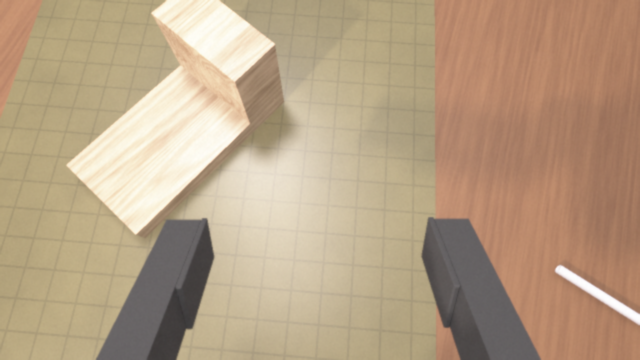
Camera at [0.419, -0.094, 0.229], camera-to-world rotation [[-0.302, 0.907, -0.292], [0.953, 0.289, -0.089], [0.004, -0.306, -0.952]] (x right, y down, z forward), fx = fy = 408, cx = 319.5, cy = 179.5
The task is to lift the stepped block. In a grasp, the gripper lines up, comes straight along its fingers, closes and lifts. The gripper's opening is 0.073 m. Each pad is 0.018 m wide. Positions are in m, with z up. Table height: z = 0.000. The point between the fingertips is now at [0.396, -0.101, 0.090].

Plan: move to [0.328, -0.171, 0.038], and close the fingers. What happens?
It slips out as the fingers close.

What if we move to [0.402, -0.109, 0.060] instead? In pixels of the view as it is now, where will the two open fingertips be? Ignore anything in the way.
[207, 257] and [385, 256]

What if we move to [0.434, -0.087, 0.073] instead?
[220, 357] and [426, 356]
